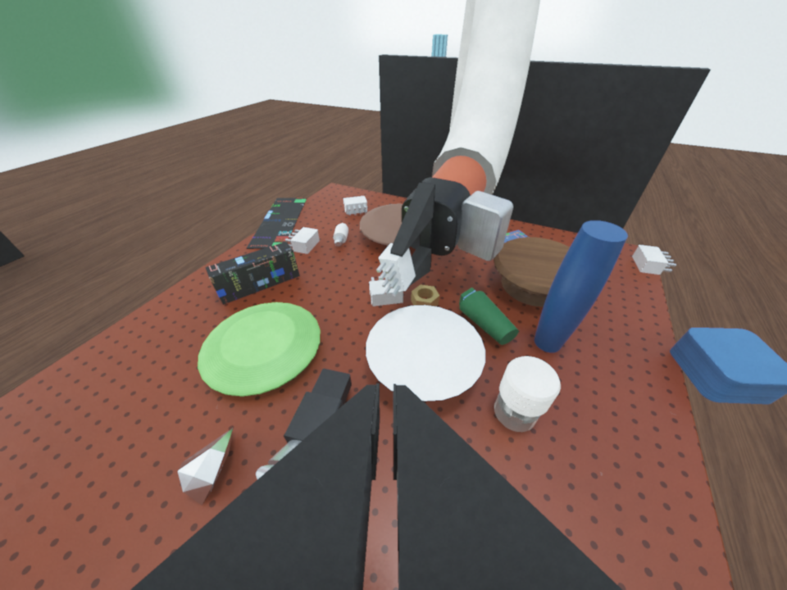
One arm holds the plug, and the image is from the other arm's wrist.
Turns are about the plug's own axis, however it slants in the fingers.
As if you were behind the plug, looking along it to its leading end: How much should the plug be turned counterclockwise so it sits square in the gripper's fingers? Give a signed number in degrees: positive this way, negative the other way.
+12
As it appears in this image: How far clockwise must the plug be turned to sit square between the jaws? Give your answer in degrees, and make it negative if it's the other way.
+12
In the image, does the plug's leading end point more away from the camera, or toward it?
toward
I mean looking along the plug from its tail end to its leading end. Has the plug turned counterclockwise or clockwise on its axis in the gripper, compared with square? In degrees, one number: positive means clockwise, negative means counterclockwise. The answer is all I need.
+12
